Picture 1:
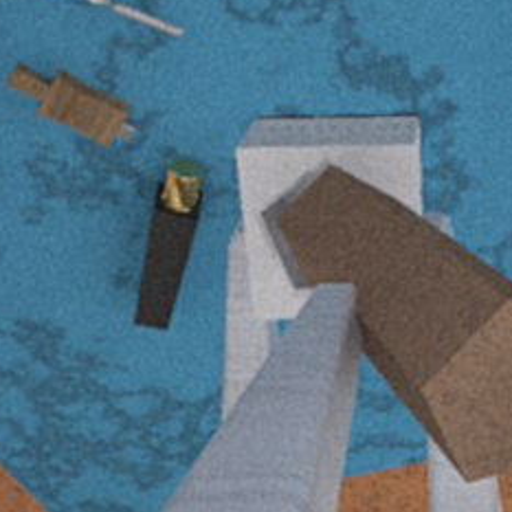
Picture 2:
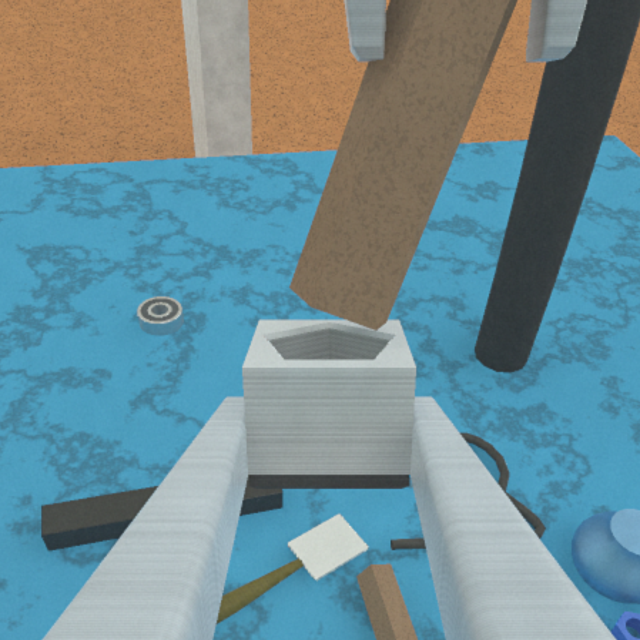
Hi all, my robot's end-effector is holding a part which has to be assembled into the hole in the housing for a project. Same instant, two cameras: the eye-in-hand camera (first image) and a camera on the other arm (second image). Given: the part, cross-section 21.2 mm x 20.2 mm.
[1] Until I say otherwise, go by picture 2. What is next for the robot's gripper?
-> Swing the part's tail end 20.5 deg left and 4.0 deg toward the camera, pivoting on its tip. Twist it 3.4 deg clockwise, as seen from its tail end. Move the part 2.1 mm left and 3.3 mm toward the camera. Then slide it straight in.
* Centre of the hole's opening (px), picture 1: (331, 235)
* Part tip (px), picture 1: (339, 228)
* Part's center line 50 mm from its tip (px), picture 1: (438, 321)
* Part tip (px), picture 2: (339, 309)
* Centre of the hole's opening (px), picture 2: (329, 341)
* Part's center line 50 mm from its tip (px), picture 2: (441, 41)
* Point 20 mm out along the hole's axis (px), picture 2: (329, 237)
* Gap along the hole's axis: 5.7 mm
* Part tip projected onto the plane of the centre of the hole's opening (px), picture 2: (339, 336)
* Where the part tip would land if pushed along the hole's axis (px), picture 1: (342, 217)
